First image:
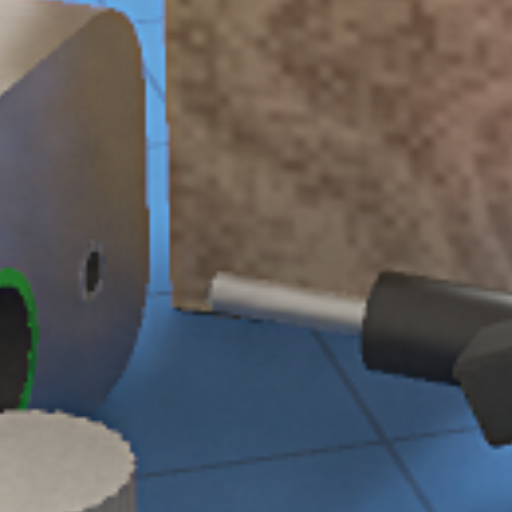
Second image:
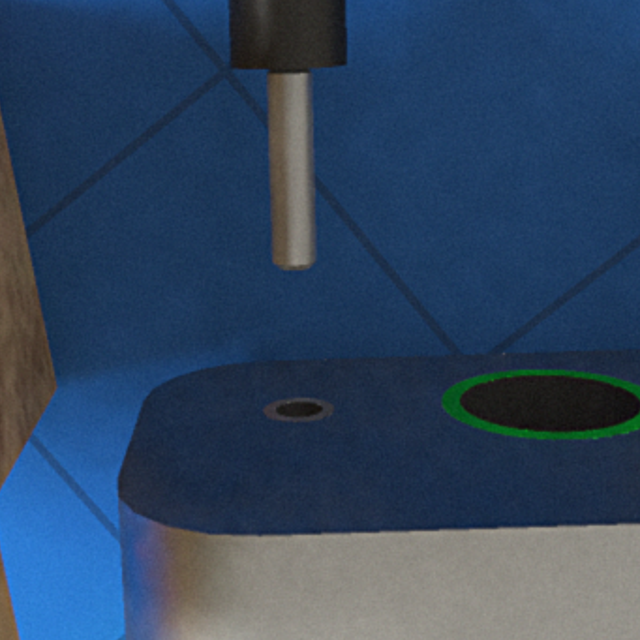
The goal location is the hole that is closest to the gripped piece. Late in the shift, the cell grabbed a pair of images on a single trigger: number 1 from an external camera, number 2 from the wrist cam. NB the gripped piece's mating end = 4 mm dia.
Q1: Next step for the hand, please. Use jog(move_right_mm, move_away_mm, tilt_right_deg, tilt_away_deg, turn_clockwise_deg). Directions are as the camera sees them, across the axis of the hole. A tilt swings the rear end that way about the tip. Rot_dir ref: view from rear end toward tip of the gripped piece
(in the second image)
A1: jog(0.0, 0.1, 0, 0, 0)
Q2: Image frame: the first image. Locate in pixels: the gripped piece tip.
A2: (212, 290)
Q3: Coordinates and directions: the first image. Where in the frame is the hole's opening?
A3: (92, 271)
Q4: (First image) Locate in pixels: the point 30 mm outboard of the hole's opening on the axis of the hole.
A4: (366, 317)
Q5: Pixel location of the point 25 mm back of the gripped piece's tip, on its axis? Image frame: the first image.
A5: (445, 332)
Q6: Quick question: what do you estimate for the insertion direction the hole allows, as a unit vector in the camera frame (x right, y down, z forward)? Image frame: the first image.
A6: [-0.93, -0.16, 0.32]
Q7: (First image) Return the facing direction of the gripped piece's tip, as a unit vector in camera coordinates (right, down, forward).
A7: [-0.93, -0.17, 0.32]
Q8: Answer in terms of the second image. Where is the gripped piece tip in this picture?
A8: (294, 267)
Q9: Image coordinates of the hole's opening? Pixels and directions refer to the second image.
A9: (298, 409)
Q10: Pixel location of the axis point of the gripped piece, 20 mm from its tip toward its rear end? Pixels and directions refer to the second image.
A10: (288, 42)
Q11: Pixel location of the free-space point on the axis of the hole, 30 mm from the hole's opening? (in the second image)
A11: (288, 80)
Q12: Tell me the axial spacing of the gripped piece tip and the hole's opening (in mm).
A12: 13.3 mm
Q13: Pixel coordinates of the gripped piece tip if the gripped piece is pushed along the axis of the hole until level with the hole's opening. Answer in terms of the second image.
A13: (298, 410)
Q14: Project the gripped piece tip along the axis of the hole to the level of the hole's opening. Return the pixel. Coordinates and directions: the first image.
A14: (92, 270)
